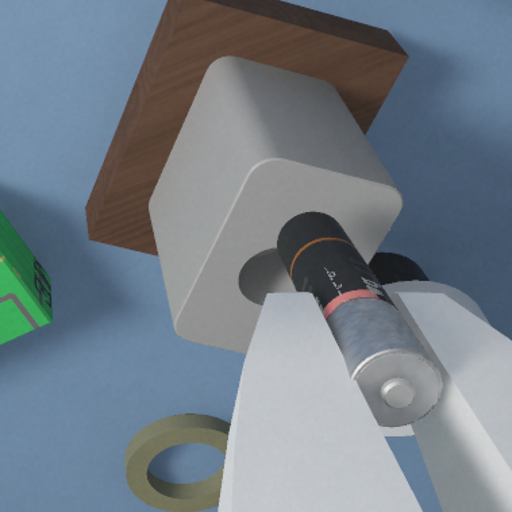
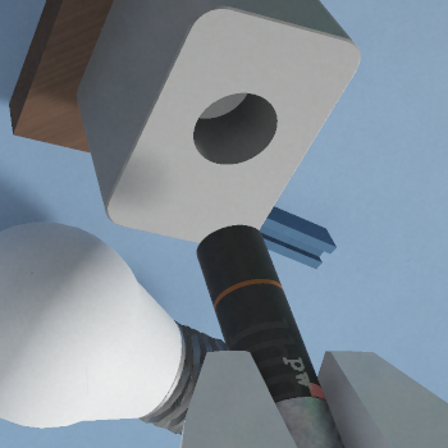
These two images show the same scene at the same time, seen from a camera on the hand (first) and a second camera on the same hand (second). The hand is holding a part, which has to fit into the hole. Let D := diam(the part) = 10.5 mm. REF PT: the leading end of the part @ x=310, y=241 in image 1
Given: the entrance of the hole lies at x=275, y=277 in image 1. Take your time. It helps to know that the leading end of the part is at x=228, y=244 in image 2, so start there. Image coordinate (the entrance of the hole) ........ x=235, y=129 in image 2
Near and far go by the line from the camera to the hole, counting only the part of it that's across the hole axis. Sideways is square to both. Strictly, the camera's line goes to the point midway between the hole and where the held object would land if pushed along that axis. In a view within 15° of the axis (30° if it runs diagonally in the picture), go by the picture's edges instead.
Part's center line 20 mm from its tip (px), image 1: x=342, y=297
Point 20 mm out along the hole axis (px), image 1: x=305, y=355
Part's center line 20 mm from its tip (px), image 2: x=266, y=350
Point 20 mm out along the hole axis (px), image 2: x=272, y=203
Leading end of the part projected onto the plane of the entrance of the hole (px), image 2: x=213, y=207
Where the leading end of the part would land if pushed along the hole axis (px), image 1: x=294, y=206
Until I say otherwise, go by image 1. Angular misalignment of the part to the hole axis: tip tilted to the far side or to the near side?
Far side
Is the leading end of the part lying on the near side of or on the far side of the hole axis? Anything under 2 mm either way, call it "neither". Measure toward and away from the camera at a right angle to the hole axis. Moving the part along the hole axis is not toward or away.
Near side
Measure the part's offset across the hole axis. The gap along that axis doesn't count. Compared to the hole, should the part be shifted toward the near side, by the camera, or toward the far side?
Toward the far side, 13 mm.
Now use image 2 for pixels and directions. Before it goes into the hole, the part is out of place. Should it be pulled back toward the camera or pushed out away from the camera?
Pulled back
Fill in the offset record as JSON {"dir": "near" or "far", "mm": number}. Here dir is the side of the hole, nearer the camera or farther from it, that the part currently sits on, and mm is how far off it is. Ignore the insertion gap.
{"dir": "far", "mm": 13}
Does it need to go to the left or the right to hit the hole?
right
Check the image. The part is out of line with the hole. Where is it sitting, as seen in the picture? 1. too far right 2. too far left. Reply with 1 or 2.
2
